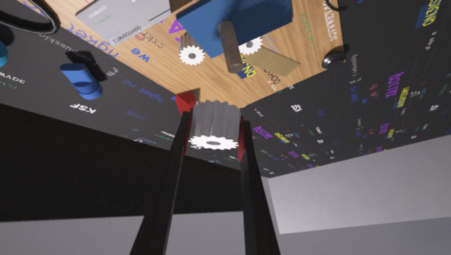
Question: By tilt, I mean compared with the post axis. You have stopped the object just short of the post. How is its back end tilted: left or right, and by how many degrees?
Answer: Left, 15.8°
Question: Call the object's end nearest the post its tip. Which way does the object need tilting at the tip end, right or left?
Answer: Left
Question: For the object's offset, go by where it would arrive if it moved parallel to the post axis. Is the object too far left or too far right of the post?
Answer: left
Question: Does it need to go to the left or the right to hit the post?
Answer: right
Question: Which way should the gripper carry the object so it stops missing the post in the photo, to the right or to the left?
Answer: It should carry it to the right.
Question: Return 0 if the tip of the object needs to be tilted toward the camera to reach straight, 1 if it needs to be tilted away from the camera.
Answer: 0
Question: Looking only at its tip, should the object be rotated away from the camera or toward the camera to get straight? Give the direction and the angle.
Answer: Toward the camera, 4.9°
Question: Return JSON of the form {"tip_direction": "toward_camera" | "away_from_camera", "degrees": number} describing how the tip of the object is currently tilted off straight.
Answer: {"tip_direction": "away_from_camera", "degrees": 4.9}
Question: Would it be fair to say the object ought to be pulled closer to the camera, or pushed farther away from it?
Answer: pulled
